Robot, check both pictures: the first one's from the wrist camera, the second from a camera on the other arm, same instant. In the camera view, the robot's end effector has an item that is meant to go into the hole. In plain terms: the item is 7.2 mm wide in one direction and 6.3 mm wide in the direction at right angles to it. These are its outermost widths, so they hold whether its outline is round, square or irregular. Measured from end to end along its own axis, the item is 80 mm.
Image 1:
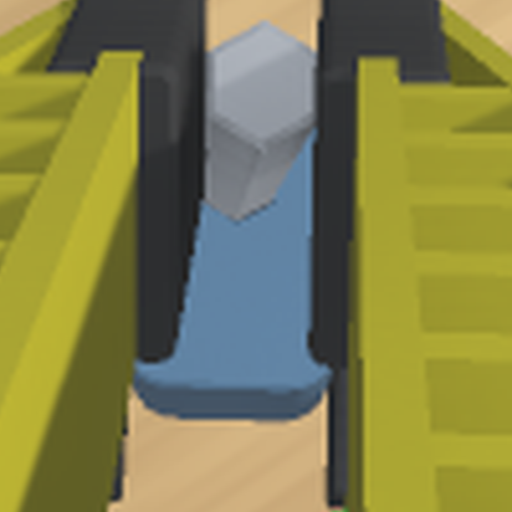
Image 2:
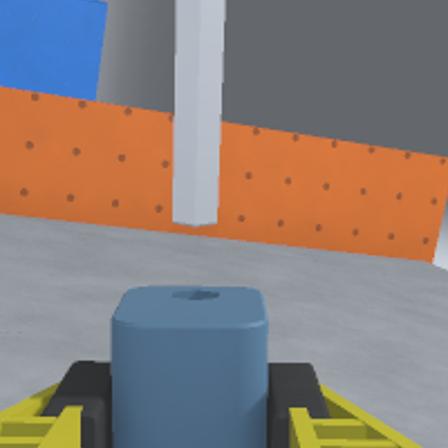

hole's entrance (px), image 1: x=238, y=182
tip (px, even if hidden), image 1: x=236, y=181
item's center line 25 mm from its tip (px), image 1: x=242, y=160
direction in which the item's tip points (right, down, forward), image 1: [-0.07, 0.21, 0.97]
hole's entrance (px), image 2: x=195, y=295
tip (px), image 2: x=194, y=221
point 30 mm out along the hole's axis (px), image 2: x=195, y=84
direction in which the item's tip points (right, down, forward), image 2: [-0.04, 0.93, 0.36]
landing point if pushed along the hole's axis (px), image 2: x=194, y=298
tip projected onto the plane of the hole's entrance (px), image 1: x=237, y=207

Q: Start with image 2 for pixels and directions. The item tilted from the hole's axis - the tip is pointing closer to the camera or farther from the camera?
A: farther

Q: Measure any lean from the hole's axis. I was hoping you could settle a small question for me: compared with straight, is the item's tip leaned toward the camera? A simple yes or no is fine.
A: No

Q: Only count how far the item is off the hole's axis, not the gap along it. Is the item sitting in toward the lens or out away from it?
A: in

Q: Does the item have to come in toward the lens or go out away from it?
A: out
